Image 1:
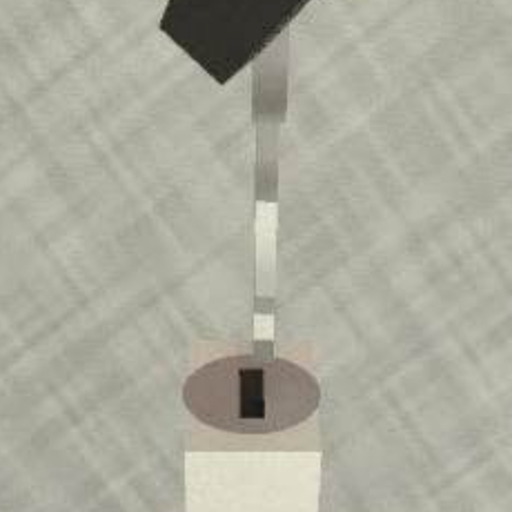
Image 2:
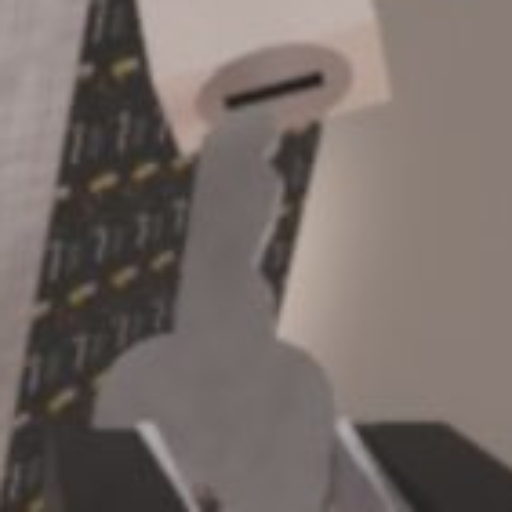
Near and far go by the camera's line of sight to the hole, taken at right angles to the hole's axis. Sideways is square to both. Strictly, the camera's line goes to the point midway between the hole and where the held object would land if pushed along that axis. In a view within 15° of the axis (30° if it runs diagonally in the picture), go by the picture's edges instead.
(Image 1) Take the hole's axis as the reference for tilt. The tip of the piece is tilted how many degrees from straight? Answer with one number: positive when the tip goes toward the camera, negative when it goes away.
+16°

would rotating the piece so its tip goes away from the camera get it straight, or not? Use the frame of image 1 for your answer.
yes

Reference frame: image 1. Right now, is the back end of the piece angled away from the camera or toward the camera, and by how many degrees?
Away from the camera, 16 degrees

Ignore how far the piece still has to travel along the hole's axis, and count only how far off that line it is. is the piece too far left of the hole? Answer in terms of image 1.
no

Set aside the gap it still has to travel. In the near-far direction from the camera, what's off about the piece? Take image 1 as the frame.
It's too far from the camera.

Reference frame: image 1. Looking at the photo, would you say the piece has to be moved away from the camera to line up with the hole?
No
